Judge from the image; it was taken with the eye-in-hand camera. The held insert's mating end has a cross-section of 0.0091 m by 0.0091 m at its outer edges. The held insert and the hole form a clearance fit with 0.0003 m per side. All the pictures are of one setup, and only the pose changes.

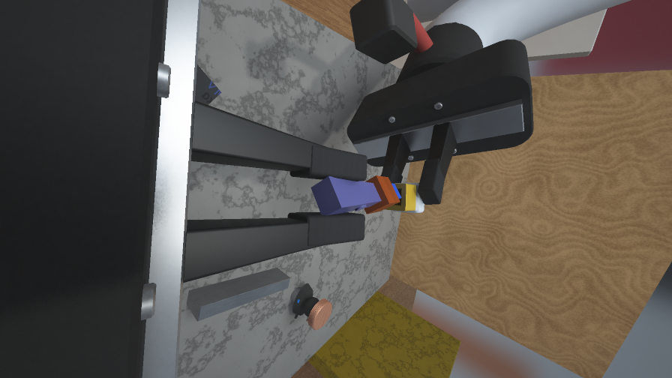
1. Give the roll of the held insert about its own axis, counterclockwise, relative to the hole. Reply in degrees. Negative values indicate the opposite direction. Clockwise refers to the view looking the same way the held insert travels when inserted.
+27.2
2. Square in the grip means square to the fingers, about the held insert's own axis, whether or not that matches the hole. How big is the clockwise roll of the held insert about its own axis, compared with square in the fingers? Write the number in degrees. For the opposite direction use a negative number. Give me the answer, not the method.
-27.4
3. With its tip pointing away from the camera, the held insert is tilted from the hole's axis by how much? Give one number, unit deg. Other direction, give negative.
+11.4
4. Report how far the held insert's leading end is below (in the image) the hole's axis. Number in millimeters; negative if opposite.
-1
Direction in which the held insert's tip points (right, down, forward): [0.54, 0.00, 0.84]

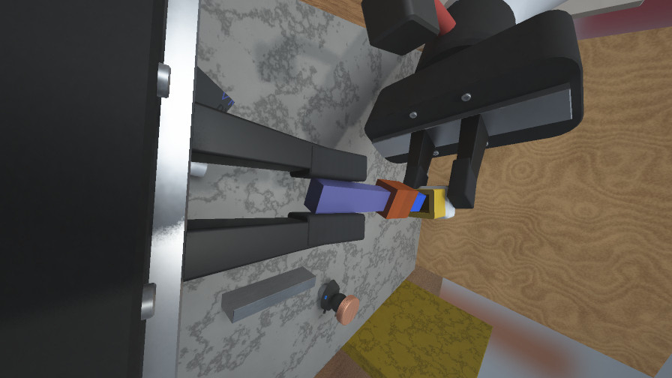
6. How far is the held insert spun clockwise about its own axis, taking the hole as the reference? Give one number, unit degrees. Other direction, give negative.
+24.2
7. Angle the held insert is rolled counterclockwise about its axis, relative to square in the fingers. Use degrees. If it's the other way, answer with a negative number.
-24.2
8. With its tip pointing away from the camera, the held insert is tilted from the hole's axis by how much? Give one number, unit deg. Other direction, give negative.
-1.0
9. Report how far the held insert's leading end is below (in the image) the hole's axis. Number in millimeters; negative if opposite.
-2
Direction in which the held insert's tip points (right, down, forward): [0.78, 0.05, 0.63]

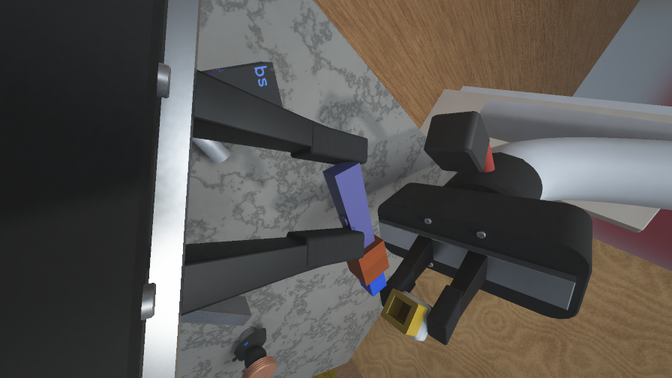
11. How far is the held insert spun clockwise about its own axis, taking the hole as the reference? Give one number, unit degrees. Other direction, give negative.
+7.0
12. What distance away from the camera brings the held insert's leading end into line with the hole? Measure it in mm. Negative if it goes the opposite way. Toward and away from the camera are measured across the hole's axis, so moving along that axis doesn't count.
-7
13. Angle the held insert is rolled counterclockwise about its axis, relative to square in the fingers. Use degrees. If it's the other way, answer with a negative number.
-27.6
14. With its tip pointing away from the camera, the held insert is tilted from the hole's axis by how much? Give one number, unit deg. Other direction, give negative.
+8.4
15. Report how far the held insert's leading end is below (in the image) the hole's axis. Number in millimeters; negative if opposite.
-6
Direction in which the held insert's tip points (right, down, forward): [0.26, 0.85, 0.45]
